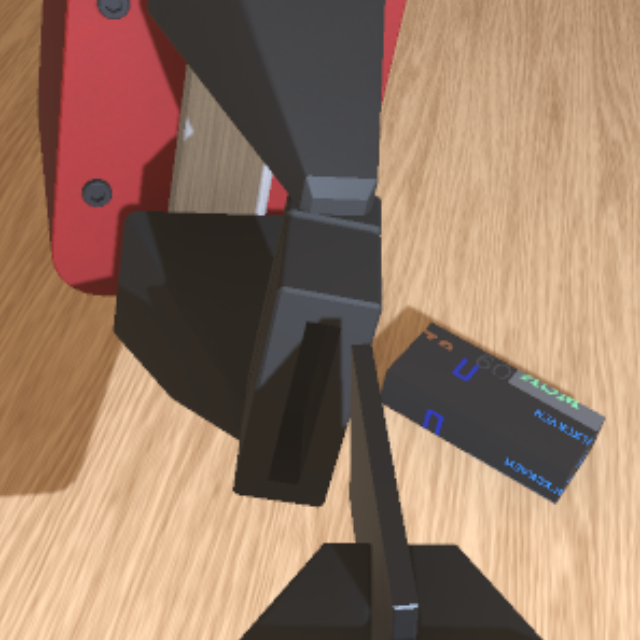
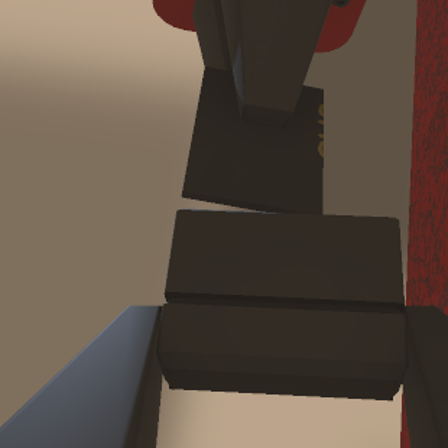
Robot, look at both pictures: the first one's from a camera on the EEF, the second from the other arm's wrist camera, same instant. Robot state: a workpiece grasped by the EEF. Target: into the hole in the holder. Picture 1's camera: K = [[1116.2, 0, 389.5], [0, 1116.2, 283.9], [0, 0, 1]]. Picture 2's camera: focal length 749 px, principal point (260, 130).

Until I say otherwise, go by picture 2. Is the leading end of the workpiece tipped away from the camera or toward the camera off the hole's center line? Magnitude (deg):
toward, 7°
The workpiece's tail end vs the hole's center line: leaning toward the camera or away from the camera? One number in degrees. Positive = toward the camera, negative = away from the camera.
-7
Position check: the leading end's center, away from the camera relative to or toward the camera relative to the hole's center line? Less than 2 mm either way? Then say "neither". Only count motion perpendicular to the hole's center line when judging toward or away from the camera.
away
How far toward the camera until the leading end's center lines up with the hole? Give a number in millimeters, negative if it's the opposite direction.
5.8
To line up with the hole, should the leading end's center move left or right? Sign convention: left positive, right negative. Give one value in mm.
-5.8
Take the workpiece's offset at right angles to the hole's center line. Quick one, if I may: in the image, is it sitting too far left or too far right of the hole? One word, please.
left
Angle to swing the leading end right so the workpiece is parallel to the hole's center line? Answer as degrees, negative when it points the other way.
1
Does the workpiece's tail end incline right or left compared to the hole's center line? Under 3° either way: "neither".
neither
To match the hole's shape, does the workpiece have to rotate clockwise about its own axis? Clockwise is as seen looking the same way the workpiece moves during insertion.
yes
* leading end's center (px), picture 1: (359, 425)
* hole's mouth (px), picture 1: (302, 408)
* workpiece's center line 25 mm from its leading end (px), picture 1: (390, 621)
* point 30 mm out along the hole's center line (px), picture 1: (286, 624)
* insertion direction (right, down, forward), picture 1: [-0.01, -0.60, 0.80]
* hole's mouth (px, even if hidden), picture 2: (286, 231)
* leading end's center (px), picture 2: (252, 206)
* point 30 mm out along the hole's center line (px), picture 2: (292, 85)
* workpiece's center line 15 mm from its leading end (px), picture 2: (258, 142)
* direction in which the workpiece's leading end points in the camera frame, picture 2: [-0.06, 0.71, -0.70]
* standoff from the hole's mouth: 7.6 mm
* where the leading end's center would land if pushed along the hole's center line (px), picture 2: (249, 246)
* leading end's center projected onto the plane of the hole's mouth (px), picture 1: (360, 378)
